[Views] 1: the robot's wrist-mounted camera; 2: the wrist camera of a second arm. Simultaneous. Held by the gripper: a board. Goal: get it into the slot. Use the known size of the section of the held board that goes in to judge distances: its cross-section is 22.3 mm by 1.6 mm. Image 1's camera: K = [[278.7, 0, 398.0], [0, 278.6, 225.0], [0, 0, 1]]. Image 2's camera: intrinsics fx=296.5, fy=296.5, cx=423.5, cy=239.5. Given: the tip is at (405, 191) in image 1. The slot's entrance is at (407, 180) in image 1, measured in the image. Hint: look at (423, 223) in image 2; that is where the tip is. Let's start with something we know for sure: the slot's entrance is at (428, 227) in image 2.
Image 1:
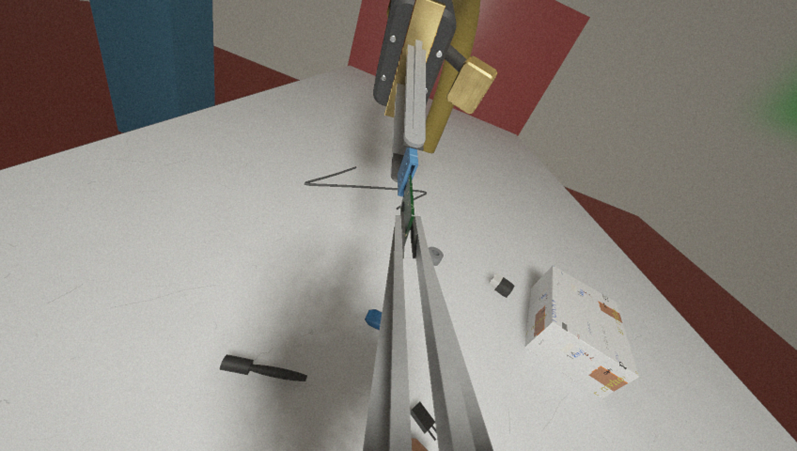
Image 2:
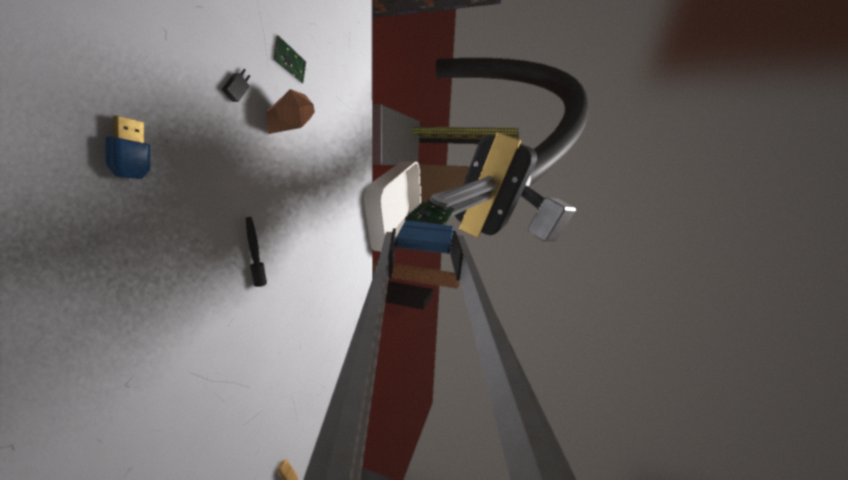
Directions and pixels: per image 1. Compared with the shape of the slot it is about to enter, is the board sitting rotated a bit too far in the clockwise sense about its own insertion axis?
No
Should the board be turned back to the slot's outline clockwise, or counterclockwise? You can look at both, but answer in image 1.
clockwise
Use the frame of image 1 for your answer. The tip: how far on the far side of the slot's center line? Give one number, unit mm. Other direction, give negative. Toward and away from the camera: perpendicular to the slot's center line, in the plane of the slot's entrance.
+3
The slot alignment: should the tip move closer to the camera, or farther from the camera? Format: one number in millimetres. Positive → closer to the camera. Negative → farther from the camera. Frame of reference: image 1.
+3
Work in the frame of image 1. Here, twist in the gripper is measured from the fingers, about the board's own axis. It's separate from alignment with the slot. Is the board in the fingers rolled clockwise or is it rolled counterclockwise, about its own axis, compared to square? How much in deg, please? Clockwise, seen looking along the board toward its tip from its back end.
10.6 degrees clockwise
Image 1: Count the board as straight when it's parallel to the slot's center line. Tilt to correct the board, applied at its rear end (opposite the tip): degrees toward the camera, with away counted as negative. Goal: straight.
-7.6°
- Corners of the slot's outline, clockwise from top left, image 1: (411, 164), (415, 165), (403, 195), (400, 194)
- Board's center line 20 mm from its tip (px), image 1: (406, 211)
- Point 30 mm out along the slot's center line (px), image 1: (408, 216)
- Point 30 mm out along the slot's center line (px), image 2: (434, 209)
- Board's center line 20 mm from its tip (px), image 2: (431, 213)
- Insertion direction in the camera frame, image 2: [-0.13, 0.41, -0.90]
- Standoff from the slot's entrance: 6 mm
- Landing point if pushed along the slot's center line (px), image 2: (421, 227)
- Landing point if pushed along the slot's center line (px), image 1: (405, 185)
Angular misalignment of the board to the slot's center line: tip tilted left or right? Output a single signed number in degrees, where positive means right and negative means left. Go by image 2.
-7.6
